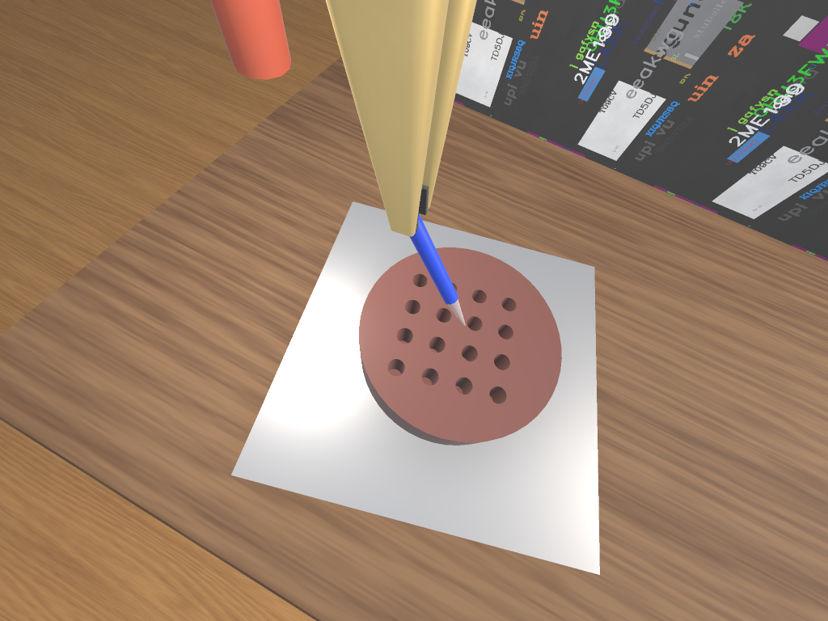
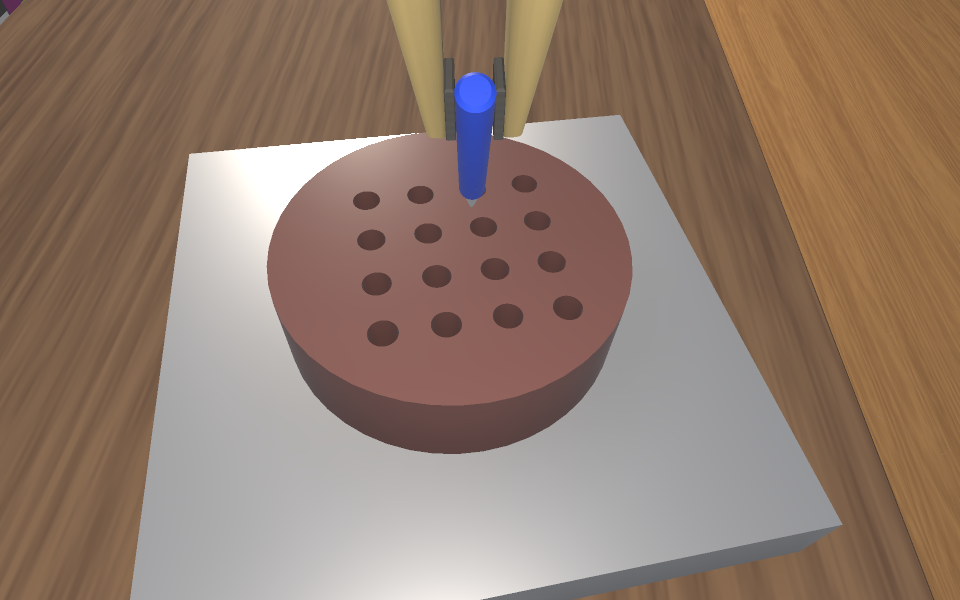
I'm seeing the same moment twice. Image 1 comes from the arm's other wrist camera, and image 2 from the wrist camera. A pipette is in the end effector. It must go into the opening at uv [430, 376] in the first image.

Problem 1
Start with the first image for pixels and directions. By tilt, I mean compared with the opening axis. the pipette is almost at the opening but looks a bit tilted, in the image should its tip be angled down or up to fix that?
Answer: its tip should be angled up.
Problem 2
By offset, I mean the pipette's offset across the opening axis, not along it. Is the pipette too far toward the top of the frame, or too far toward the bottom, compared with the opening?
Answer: Too far toward the top
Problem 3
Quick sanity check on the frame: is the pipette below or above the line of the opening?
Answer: Above
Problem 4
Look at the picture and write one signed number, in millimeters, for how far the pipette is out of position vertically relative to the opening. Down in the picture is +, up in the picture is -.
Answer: -27.2 mm
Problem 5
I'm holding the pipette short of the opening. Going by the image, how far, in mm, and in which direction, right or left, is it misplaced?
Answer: 18.2 mm, right
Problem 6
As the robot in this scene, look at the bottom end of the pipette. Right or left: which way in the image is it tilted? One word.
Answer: right
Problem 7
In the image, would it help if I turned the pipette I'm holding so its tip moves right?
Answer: No
